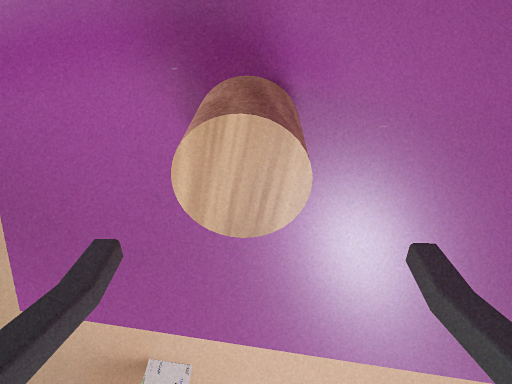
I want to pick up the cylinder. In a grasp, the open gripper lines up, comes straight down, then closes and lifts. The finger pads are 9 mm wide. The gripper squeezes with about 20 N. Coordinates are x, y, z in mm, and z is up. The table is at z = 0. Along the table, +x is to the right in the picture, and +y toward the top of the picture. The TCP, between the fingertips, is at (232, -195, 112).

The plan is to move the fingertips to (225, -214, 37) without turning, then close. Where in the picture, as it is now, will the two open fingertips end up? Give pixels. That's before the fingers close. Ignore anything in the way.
(162, 188) and (340, 190)

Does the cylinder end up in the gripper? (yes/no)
no

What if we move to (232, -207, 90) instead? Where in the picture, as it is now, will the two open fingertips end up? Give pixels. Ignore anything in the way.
(146, 237) and (383, 241)

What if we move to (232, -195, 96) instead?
(135, 223) and (393, 226)
